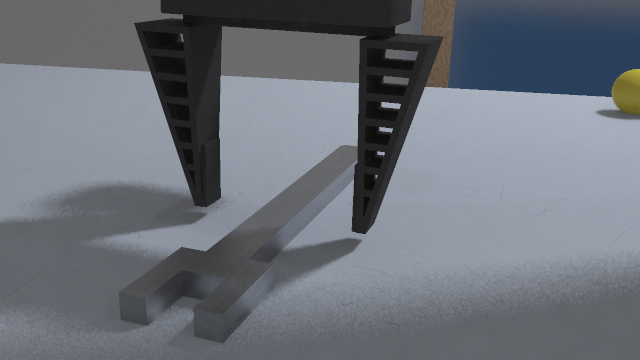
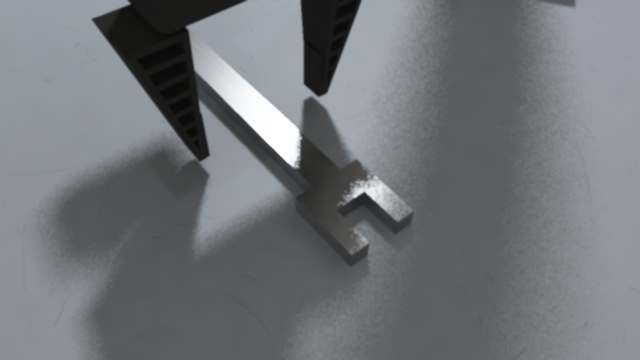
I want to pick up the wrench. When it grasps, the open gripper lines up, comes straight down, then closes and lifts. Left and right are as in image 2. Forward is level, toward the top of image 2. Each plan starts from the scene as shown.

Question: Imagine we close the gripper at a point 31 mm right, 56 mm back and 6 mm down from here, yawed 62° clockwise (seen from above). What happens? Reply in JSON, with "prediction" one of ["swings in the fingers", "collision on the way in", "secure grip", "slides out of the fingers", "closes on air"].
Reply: {"prediction": "collision on the way in"}

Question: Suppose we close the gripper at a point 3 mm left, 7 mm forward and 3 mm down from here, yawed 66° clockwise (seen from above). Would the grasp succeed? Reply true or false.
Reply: false

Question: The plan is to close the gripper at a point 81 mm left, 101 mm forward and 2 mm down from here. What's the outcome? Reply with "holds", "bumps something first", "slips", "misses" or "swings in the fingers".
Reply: swings in the fingers

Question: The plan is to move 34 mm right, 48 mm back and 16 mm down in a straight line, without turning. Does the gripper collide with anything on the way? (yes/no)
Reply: yes

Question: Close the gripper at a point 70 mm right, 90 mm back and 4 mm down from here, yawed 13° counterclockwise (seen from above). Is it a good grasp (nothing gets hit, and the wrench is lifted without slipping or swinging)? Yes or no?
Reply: No

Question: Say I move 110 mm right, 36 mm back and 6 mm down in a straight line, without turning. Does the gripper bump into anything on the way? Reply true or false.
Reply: true

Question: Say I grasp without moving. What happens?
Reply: It's held firmly, and lifts cleanly.

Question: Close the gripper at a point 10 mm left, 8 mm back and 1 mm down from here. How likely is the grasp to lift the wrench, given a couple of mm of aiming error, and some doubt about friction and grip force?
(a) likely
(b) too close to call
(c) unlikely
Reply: a

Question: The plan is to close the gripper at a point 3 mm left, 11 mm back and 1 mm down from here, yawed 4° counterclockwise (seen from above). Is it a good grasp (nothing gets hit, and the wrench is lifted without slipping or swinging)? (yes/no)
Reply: yes
